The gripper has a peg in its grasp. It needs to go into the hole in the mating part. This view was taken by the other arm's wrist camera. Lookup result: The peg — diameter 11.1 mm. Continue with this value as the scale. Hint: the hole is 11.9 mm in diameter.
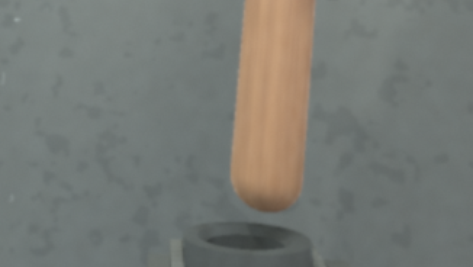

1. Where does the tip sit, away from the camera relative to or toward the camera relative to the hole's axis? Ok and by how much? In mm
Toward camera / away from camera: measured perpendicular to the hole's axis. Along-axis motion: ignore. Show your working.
Tip at [263, 210], hole at [244, 236]
Gap along the axis ≈ 3.3 mm
Pushed straight in, it lands at [264, 232]
Its miss has a component of 5.3 px away from the camera
Scale that way ≈ 1.64 px/mm
Offset = 5.3 / 1.64 = 3.2 mm
So: away, 3.2 mm
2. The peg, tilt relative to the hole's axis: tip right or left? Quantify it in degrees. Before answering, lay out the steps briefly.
Tip at [263, 210]
30 mm back along its center line: [277, 27]
If it were straight, that would be at [248, 27]
The difference has a component of 28.2 px right
At about 6.22 px/mm, that's 28.2 / 6.22 = 4.5 mm
Its tail end leans asin(4.5 / 30) = 9° that way, so its tip points left
So: left, 9°
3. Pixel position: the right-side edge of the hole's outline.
[285, 239]
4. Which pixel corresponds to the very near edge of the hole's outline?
[244, 247]
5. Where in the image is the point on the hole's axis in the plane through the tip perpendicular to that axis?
[243, 213]
